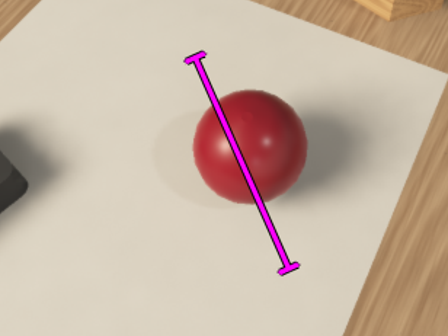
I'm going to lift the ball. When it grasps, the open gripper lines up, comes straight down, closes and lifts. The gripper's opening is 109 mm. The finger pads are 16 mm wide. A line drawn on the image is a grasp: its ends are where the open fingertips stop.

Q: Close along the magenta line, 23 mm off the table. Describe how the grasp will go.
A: It's held firmly, and lifts cleanly.
